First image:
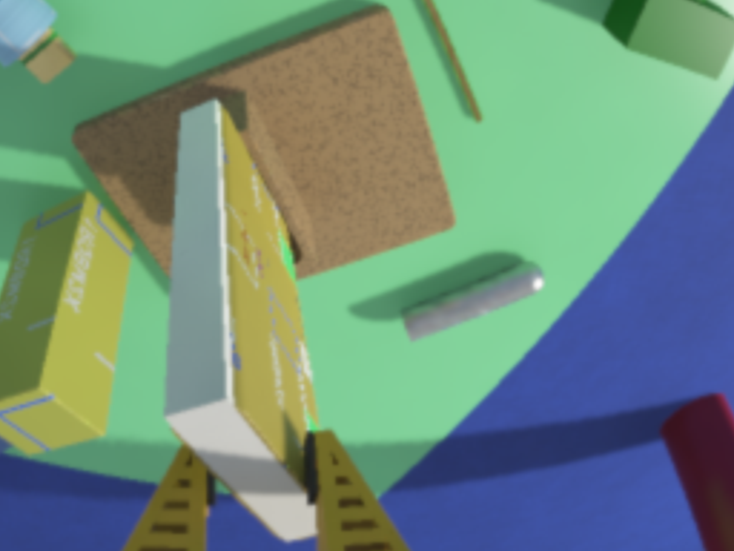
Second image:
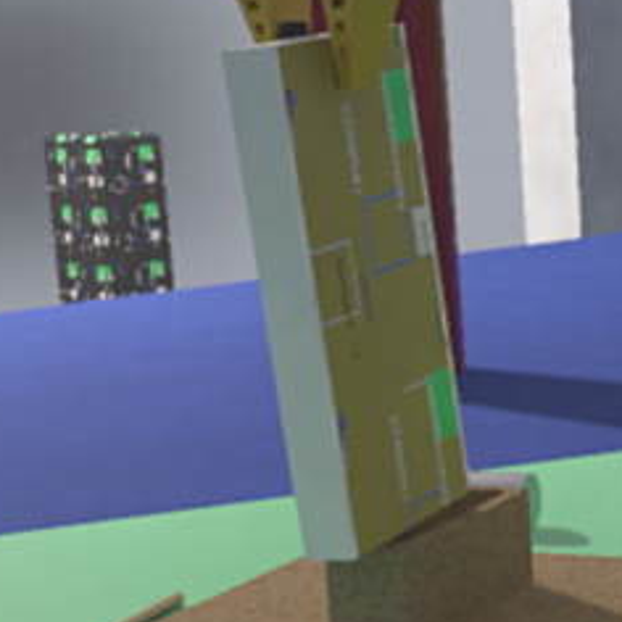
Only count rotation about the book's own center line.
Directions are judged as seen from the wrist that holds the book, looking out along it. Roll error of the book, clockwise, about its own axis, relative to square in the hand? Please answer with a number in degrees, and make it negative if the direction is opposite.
-25
